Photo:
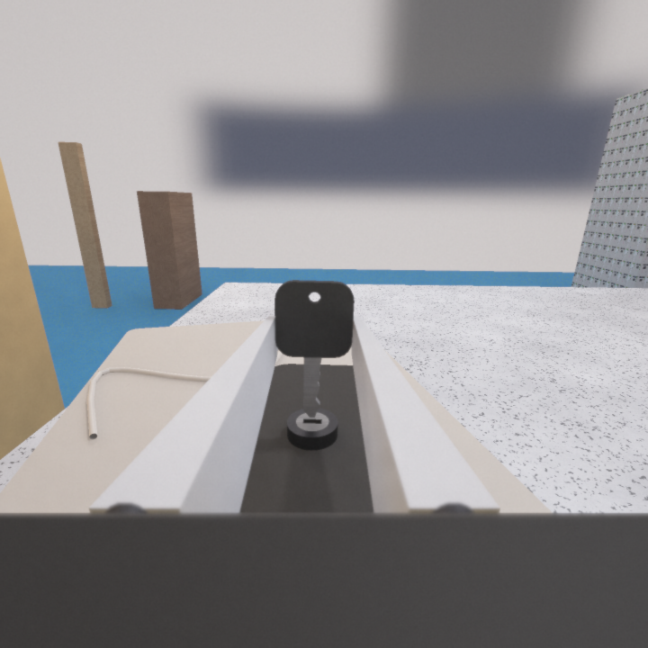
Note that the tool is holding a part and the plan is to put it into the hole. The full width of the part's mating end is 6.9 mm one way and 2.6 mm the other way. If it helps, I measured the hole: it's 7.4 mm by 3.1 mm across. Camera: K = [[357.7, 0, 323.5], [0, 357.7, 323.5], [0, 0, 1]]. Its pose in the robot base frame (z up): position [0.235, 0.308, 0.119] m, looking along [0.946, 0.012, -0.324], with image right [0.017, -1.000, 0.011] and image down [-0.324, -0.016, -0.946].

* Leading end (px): (312, 415)
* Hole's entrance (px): (312, 421)
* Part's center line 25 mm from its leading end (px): (313, 355)
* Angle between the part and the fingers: 93 degrees
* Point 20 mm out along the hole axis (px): (312, 375)
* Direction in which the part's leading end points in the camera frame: [-0.03, 0.96, 0.29]
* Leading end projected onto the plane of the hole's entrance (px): (312, 422)
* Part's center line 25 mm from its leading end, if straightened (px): (312, 356)

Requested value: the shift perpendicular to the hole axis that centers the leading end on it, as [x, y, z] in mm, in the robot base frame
[0.8, 0.0, 0.0]

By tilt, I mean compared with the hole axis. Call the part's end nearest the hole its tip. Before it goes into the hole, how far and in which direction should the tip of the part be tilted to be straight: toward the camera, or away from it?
2° away from the camera

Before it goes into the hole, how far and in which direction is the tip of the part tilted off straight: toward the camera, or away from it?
2° toward the camera

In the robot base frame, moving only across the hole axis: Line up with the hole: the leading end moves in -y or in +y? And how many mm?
0.0 mm

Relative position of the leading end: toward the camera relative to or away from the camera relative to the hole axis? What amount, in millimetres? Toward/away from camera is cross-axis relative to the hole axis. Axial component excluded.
Toward, 0.8 mm

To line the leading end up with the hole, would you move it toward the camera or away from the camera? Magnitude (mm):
Away, 0.8 mm

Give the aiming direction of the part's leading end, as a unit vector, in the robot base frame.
[-0.03, 0.01, -1.00]

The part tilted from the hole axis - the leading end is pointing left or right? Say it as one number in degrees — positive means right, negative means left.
-1
